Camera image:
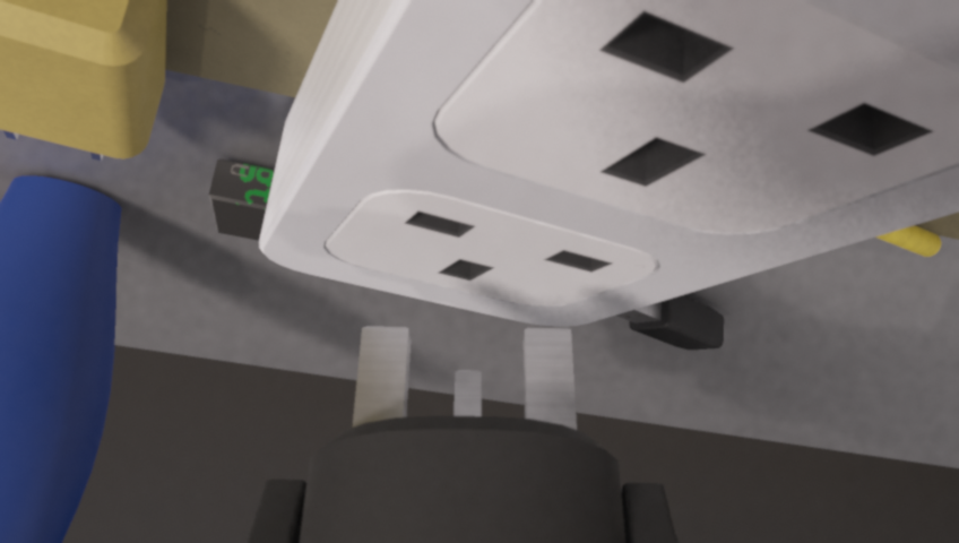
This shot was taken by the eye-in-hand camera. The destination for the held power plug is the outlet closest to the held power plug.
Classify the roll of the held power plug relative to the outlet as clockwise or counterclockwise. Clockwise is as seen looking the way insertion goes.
Counterclockwise

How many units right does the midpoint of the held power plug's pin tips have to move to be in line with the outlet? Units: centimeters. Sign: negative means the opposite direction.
0.05

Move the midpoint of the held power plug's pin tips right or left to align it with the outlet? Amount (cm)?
0.05 cm right

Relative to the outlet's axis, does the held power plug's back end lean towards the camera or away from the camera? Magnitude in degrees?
13° towards

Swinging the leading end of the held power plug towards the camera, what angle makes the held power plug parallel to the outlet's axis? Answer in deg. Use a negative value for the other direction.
13

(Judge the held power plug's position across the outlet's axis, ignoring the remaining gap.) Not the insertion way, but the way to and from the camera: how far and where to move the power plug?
1.3 mm closer to the camera

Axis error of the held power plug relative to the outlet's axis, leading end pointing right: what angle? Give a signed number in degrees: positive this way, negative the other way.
-6

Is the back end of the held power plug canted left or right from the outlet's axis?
Right

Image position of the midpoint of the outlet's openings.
(484, 259)

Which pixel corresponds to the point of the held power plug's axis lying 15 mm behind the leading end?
(466, 459)

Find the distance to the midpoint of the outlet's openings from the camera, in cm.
11.6 cm

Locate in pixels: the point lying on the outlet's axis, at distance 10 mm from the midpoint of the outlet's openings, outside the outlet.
(476, 322)

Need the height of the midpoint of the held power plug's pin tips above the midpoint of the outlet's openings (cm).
1.54

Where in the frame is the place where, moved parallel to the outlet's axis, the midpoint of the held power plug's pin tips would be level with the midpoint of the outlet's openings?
(480, 261)

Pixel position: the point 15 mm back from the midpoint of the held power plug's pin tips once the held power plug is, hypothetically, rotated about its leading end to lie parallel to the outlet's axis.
(454, 462)

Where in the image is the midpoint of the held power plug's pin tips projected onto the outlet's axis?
(471, 358)

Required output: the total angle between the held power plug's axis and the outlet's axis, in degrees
15
